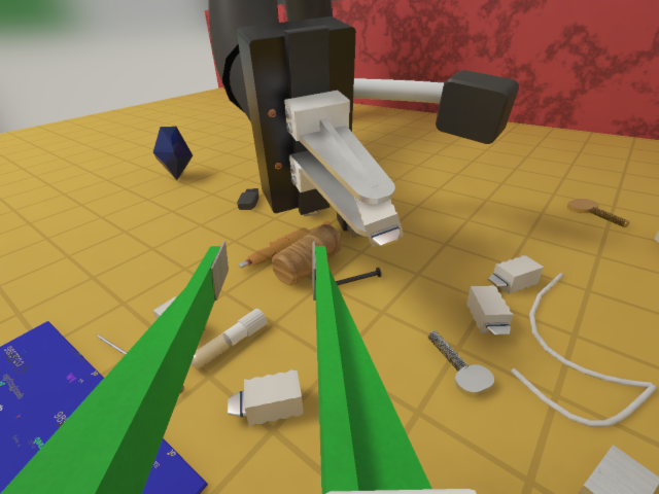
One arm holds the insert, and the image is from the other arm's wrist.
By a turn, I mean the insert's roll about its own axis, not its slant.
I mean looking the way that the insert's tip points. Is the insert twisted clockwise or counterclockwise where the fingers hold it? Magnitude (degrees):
19° clockwise
